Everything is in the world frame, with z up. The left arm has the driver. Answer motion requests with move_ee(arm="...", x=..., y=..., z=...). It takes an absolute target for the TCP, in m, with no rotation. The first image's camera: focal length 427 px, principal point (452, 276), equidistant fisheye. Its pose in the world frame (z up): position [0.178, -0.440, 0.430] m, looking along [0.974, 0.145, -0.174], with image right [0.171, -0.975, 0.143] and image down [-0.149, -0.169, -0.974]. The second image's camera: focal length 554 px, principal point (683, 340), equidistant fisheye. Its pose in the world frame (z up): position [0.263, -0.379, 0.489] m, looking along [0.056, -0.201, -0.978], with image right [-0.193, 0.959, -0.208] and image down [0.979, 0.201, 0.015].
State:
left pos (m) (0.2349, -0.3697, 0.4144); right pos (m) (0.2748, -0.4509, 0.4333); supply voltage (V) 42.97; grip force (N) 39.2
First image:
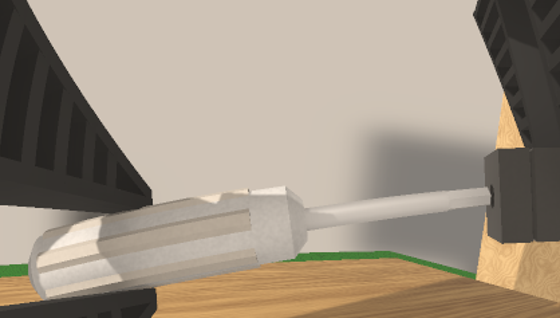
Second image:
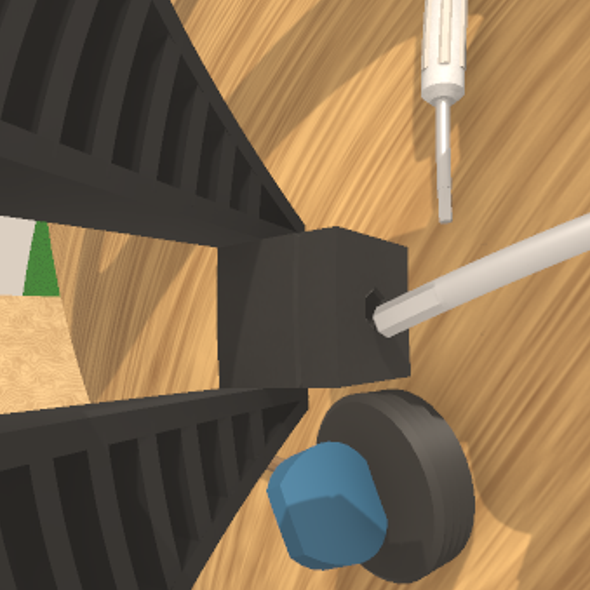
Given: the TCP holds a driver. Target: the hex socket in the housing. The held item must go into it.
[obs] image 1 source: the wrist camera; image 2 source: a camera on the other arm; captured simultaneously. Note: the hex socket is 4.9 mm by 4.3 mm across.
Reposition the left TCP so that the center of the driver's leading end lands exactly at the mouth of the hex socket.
move_ee(arm="left", x=0.2332, y=-0.3709, z=0.4145)
